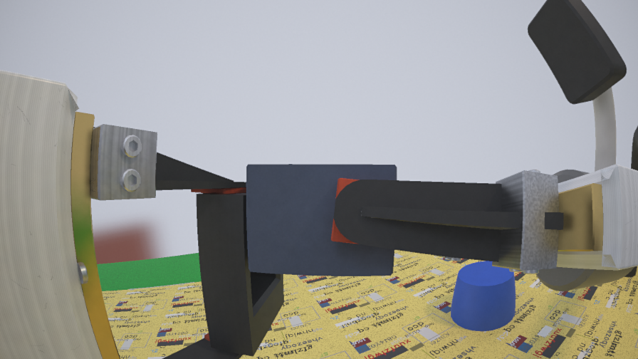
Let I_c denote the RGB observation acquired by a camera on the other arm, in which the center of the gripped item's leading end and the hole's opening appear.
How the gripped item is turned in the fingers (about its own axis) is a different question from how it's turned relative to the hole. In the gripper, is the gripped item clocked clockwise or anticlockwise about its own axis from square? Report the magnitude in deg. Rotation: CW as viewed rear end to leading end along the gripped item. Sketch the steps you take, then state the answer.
Across its leading end, its midline runs from [260, 168] to [262, 254]
Square in the fingers, that would run from [263, 169] to [259, 256]
So it's rolled about 12° anticlockwise
=> Anticlockwise, 12°
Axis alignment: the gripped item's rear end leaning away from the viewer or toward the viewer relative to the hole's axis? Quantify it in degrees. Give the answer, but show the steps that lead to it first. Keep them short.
If it were straight, the gripped item would be seen about 71° from end-on
It's seen about 74° from end-on
Its rear end leans 74 - 71 = 3° away from the viewer, so its leading end points toward the viewer
=> Away, 3°
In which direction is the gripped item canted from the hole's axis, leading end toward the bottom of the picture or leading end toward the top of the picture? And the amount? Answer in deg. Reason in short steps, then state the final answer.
Leading end at [261, 212]
20 mm back along its center line: [310, 213]
If it were straight, that would be at [310, 213]
The difference has a component of 0.5 px toward the top of the picture
At about 2.56 px/mm, that's 0.5 / 2.56 = 0.2 mm
Its rear end leans asin(0.2 / 20) = 1° that way, so its leading end points toward the bottom of the picture
=> Down, 1°
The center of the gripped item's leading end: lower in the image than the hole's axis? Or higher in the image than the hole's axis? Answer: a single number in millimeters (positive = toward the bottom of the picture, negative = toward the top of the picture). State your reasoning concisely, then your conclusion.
Leading end at [261, 212], hole at [267, 252]
Gap along the axis ≈ 1.0 mm
Pushed straight in, it lands at [258, 212]
Its miss has a component of 39.4 px toward the top of the picture
Scale that way ≈ 2.34 px/mm
Offset = 39.4 / 2.34 = 16.8 mm
=> -16.8
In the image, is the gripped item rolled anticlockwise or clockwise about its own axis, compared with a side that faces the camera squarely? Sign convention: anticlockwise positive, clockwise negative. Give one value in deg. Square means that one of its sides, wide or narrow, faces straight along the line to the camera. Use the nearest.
8
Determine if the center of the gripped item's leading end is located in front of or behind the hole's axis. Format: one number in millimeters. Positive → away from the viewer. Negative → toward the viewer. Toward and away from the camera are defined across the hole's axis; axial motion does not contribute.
-14.2
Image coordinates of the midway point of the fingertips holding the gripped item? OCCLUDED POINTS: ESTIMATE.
[335, 214]
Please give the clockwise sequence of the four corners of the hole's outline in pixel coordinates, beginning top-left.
[250, 214], [278, 204], [279, 277], [254, 311]
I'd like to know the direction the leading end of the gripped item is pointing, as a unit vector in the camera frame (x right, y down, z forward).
[-1.00, -0.01, 0.07]
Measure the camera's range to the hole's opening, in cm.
12.2 cm
